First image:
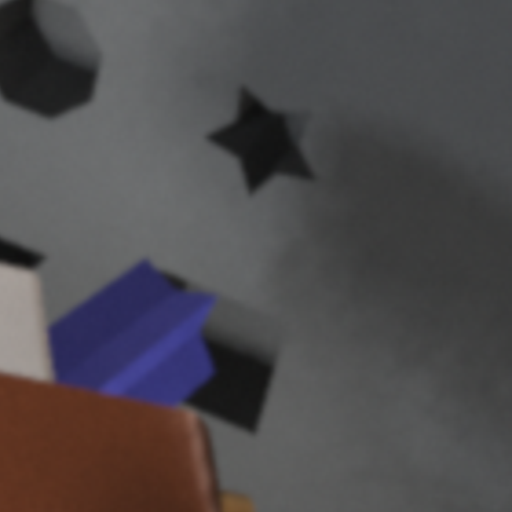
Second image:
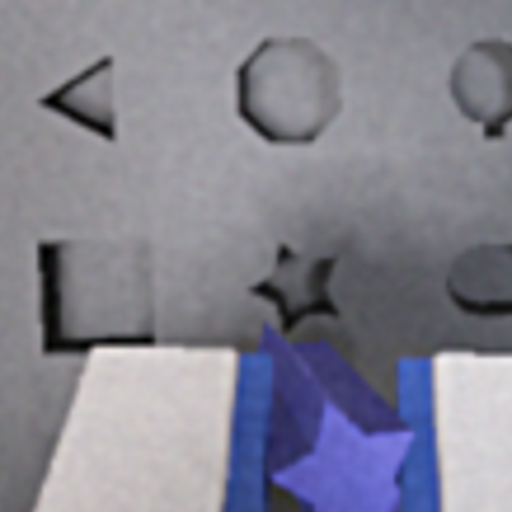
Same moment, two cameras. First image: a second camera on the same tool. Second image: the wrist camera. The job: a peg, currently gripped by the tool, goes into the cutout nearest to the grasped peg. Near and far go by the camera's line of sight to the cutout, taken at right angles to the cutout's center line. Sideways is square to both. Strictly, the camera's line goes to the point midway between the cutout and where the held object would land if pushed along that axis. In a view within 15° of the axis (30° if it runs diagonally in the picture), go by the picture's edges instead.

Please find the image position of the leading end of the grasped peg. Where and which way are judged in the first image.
(163, 323)
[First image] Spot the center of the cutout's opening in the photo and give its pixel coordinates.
(264, 142)
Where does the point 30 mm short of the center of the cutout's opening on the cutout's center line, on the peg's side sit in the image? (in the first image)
(121, 303)
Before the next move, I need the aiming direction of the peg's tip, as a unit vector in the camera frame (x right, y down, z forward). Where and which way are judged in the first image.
[0.47, -0.20, 0.86]
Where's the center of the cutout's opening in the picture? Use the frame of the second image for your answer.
(297, 288)
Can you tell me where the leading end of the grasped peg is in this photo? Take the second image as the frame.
(280, 373)
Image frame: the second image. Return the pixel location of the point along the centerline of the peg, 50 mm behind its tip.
(347, 473)
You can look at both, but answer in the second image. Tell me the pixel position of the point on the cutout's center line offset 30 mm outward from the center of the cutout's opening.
(276, 332)
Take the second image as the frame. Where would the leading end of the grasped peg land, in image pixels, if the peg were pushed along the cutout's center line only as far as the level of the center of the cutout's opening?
(301, 321)
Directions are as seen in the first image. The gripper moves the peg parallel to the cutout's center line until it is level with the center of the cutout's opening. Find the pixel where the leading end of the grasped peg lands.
(304, 154)
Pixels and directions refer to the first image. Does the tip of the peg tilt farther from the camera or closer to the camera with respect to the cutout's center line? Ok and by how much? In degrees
Farther, 7°
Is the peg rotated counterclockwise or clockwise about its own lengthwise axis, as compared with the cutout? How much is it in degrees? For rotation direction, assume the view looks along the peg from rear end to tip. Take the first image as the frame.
Clockwise, 4°
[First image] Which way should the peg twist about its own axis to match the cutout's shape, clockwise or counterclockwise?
Counterclockwise
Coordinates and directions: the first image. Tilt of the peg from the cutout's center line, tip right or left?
Right
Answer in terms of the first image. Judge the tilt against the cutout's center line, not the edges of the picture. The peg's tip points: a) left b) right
b
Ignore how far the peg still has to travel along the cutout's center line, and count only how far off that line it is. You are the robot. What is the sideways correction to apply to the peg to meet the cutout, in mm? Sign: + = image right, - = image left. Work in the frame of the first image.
-3.1 mm
